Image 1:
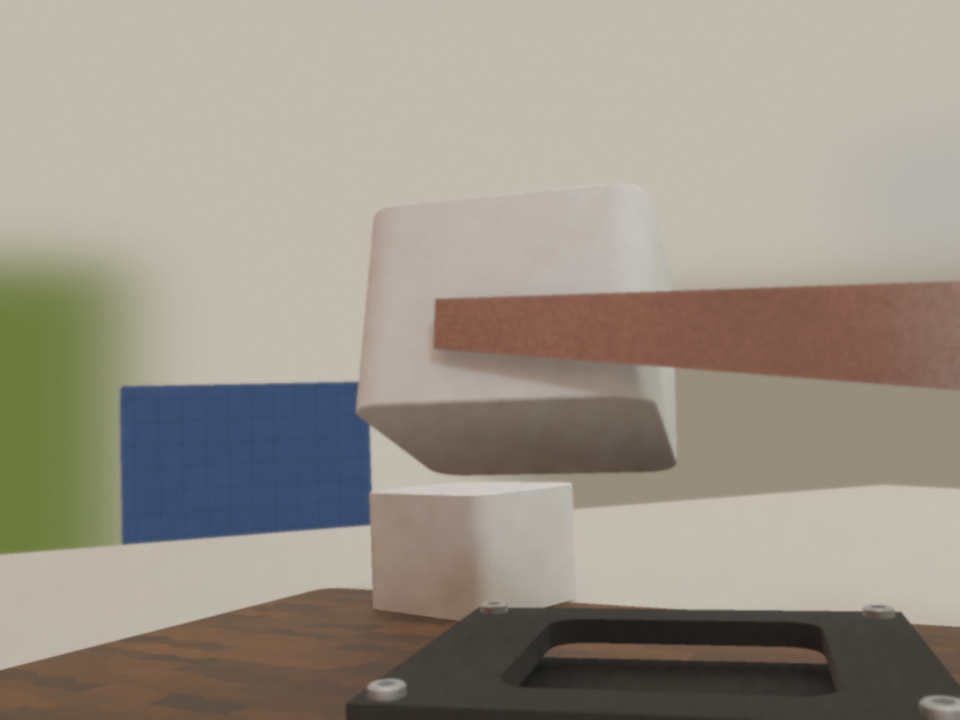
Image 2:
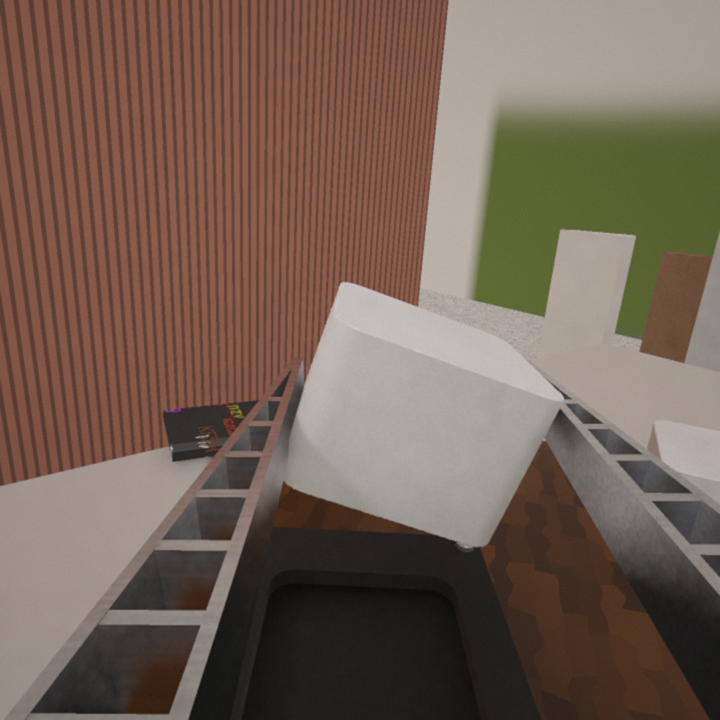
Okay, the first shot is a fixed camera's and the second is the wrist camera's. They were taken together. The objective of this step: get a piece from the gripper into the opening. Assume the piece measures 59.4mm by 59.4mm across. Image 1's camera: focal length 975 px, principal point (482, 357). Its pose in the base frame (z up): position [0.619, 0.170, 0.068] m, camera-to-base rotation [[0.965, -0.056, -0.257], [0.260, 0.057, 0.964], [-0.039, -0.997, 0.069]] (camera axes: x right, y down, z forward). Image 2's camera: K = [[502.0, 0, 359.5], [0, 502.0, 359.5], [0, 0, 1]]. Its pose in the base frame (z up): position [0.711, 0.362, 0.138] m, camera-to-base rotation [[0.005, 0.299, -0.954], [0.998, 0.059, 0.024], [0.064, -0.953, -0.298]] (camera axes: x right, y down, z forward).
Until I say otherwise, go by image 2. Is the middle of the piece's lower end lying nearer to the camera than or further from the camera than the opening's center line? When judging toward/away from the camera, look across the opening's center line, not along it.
Further
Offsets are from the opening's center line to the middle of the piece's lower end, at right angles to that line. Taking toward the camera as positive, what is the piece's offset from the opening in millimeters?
-28.9 mm
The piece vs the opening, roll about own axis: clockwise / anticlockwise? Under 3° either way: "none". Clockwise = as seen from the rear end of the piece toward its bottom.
none
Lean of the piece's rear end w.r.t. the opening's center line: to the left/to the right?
Right
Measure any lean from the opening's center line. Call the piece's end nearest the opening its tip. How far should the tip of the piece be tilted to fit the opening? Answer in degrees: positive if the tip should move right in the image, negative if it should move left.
+17°
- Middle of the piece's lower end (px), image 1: (527, 442)
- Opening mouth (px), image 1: (673, 650)
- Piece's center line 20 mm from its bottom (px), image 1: (529, 354)
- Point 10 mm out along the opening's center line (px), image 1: (670, 600)
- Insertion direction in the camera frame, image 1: [0.04, 1.00, -0.07]
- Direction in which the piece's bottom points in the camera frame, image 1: [-0.04, 0.94, -0.34]
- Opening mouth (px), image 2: (363, 649)
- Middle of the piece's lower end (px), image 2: (381, 461)
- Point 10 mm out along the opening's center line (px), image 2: (366, 620)
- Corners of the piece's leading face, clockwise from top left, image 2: (300, 394), (453, 446), (495, 555), (272, 484)
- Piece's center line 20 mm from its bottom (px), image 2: (406, 404)
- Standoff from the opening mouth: 42.4 mm
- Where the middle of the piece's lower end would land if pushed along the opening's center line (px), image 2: (372, 575)
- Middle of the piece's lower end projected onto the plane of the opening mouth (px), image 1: (535, 644)
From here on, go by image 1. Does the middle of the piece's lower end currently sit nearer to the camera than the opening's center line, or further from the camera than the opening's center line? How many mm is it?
7.4 mm further
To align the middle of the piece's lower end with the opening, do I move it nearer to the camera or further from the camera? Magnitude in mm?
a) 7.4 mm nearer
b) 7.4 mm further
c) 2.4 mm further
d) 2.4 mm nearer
a
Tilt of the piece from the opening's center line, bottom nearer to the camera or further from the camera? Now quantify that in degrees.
16° nearer
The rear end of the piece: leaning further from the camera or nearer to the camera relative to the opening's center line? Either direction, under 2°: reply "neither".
Further
